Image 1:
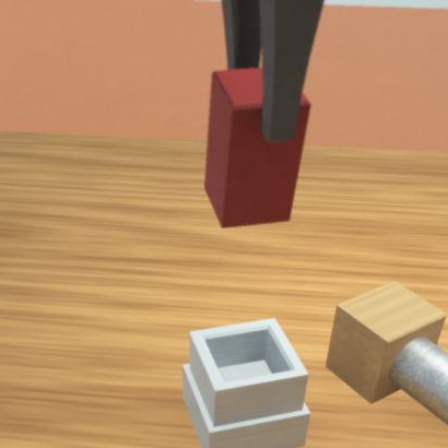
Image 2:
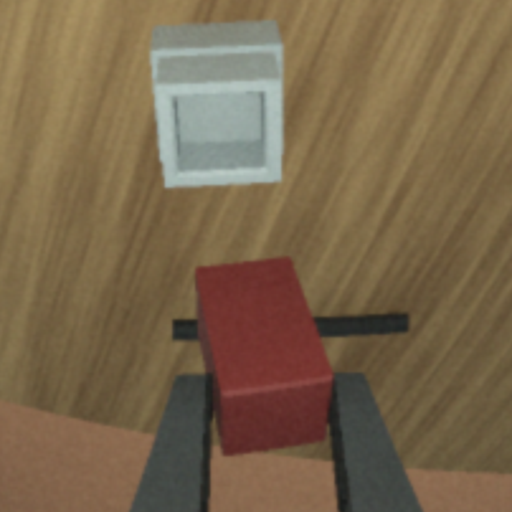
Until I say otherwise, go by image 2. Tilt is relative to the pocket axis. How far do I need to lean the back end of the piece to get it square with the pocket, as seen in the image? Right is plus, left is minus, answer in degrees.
-7°
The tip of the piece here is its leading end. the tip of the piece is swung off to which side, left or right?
left
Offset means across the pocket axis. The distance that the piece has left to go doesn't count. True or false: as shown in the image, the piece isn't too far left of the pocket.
True
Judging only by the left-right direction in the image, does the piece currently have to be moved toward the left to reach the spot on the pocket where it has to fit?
Yes
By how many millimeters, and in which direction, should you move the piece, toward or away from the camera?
5 mm toward the camera
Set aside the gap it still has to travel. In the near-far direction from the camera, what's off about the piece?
It's too far from the camera.
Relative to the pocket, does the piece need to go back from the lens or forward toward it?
Forward toward the lens, 5 mm.
